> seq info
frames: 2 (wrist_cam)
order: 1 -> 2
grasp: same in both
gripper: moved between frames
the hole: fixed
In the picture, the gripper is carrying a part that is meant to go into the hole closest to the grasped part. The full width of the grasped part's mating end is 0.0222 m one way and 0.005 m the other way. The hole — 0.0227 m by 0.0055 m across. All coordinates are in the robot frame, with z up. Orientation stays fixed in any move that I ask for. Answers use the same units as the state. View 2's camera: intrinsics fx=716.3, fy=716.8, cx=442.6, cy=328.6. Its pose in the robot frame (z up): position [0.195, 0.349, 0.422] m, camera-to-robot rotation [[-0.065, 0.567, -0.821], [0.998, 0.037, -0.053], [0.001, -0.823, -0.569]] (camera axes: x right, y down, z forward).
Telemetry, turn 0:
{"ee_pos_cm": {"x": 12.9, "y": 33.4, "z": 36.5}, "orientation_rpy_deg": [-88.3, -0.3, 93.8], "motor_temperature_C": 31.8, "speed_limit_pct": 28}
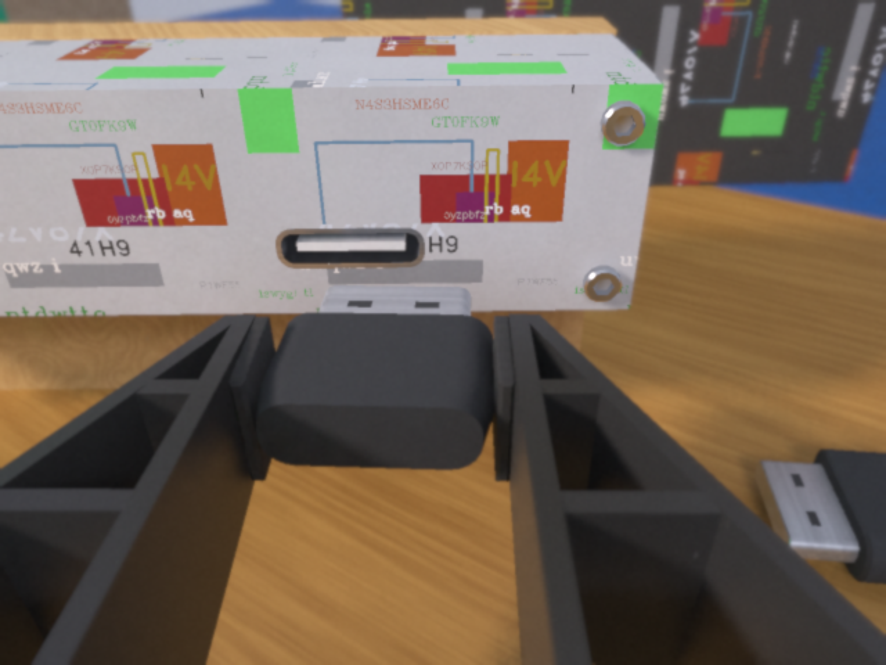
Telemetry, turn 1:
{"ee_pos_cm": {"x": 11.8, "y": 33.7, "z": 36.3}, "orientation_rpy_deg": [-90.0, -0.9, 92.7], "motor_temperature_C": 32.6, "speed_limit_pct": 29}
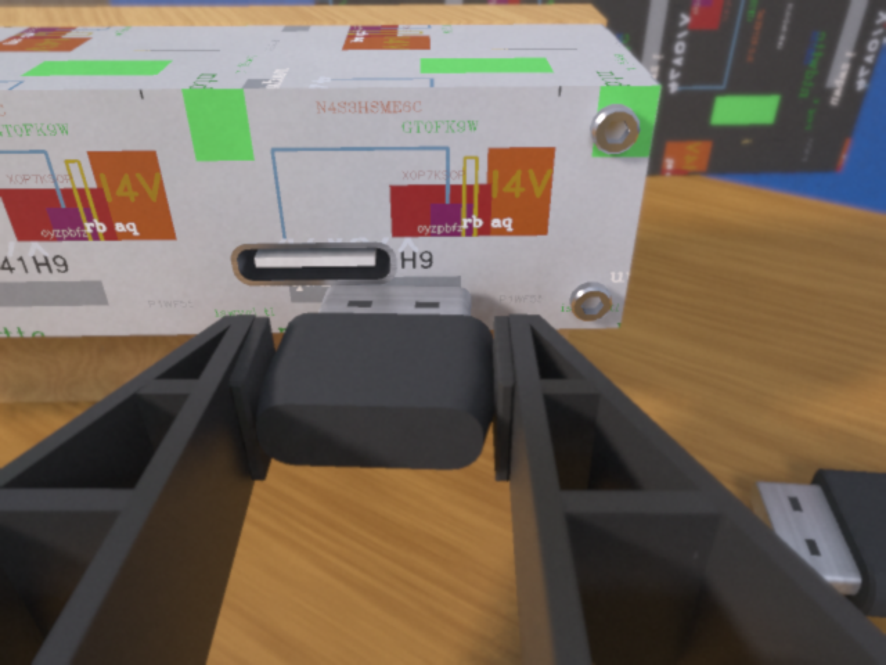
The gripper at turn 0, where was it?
{"x": 12.9, "y": 33.4, "z": 36.5}
